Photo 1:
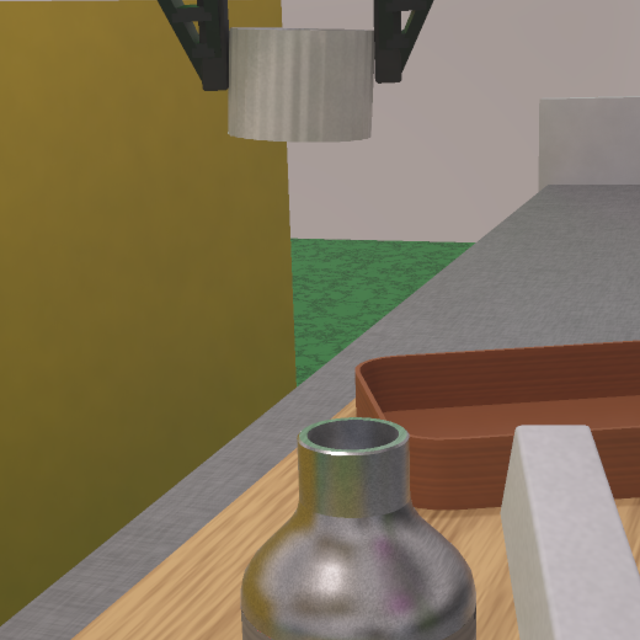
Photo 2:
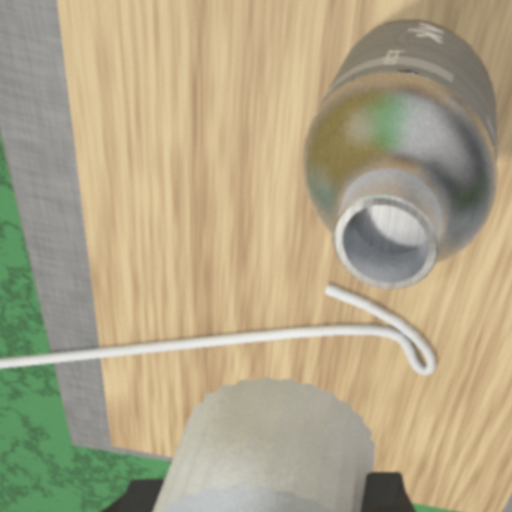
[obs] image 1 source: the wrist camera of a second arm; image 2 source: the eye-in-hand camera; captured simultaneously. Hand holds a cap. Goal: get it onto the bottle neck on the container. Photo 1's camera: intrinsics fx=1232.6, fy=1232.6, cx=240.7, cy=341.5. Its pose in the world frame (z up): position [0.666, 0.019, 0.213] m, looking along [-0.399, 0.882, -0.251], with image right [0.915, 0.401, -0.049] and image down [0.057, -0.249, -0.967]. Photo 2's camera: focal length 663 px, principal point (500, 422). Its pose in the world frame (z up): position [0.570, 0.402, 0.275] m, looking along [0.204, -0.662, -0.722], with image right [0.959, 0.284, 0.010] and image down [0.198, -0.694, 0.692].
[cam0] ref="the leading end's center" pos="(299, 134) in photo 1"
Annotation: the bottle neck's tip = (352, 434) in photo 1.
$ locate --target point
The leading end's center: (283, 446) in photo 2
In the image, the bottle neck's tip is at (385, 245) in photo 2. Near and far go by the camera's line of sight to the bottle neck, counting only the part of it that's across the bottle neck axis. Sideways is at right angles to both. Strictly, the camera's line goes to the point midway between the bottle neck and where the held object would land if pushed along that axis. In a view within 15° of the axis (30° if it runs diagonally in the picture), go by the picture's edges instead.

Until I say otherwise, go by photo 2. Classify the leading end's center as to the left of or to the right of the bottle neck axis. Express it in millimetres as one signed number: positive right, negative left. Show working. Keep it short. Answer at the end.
Leading end at (283, 446), bottle neck at (385, 245)
Gap along the axis ≈ 77.1 mm
Pushed straight on, it lands at (346, 246)
Its miss has a component of 37.9 px left
Scale that way ≈ 3.75 px/mm
Offset = 37.9 / 3.75 = 10.1 mm
Answer: -10.1
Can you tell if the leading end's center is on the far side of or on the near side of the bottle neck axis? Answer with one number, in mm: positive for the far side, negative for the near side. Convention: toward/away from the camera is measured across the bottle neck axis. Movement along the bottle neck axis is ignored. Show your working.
Photo 2: leading end at (283, 446), bottle neck at (385, 245)
Photo 1: leading end at (299, 134), bottle neck at (352, 434)
Let g be the gap along the axis, d the offset away from photo 2's camera, and s the offset to the right in photo 2
s ≈ -10.1 mm
In photo 2 it looks 41.8 mm out along the axis: 0.5 g + 0.86 d + 0.05 s = 41.8
In photo 1 it looks 73.0 mm out along the axis: 0.95 g - 0.3 d - 0.13 s = 73.0
Solving: g = 76.9 mm, d = 4.5 mm
Answer: 4.5
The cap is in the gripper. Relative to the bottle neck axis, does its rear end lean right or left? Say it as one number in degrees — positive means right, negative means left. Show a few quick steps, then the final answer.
Leading end at (283, 446)
10 mm back along its center line: (274, 485)
If it were straight, that would be at (271, 485)
The difference has a component of 3.5 px right
At about 5.75 px/mm, that's 3.5 / 5.75 = 0.6 mm
Its rear end leans asin(0.6 / 10) = 3° that way, so its leading end points left
Answer: 3
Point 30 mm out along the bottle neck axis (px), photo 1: (349, 321)
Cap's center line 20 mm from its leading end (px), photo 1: (301, 50)
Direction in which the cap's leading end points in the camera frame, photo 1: [-0.02, 0.97, 0.26]
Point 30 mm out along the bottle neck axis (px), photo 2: (371, 306)
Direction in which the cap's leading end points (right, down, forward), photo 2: [-0.08, -0.69, 0.72]
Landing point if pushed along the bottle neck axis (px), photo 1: (310, 434)
